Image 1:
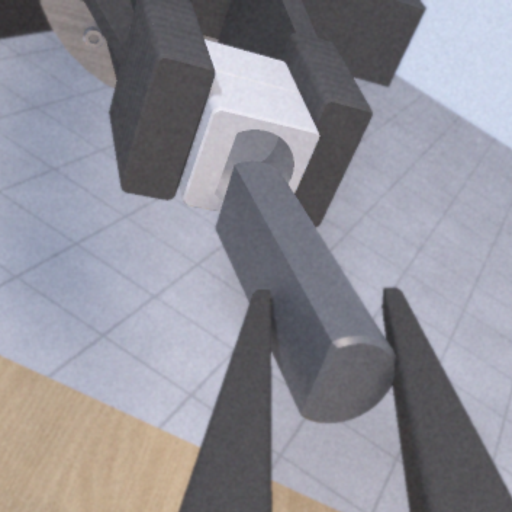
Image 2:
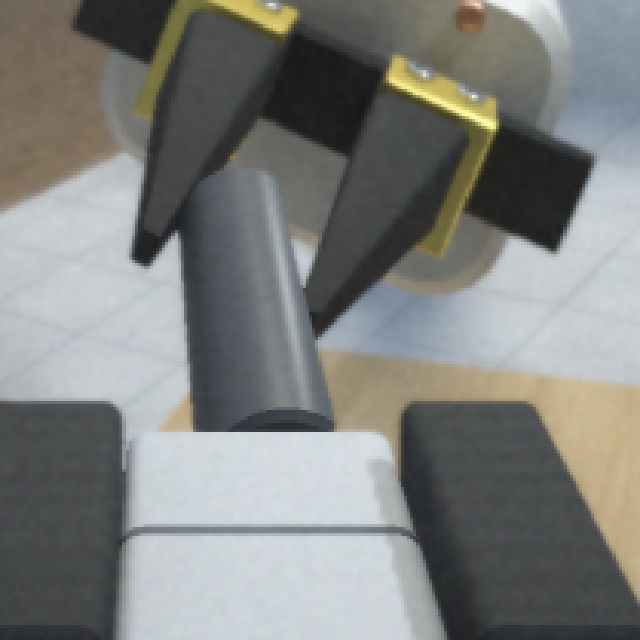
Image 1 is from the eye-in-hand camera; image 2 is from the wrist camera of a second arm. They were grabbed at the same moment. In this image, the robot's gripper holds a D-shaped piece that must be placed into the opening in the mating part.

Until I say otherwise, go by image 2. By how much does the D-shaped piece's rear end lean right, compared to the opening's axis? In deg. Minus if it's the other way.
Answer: -1

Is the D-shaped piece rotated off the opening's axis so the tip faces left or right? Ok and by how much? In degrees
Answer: Right, 1°

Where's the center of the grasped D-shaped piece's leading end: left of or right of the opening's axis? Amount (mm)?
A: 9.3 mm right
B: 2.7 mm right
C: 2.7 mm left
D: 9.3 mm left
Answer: B

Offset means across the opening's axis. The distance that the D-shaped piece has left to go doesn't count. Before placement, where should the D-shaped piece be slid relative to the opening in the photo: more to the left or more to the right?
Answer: It should be slid more to the left.

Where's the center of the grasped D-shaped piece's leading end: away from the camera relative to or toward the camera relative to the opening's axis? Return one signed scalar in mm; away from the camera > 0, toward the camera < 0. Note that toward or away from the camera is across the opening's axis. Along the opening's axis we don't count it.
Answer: 0.5

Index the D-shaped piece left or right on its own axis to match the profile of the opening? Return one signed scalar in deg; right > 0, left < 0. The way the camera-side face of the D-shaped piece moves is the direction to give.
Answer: -1

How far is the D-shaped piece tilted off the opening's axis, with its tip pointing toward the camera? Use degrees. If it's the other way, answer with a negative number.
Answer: -7

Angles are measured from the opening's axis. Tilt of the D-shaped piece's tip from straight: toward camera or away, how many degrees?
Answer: Away, 7°
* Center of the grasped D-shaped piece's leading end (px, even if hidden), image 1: (246, 199)
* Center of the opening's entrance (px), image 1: (250, 169)
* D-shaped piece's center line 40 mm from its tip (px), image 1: (327, 350)
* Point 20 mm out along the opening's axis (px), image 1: (275, 241)
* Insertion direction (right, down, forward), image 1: [-0.23, -0.71, 0.66]
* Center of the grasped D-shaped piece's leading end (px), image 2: (285, 495)
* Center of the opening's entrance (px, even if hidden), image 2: (258, 561)
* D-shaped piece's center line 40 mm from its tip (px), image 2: (244, 254)
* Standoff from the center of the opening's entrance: 9.3 mm
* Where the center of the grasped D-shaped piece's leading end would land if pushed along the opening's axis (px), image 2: (294, 563)
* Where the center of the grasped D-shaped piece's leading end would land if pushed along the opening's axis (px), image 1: (235, 167)

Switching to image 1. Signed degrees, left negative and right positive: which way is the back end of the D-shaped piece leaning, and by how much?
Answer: +6°

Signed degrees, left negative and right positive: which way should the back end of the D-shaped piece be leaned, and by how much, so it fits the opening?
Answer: -6°
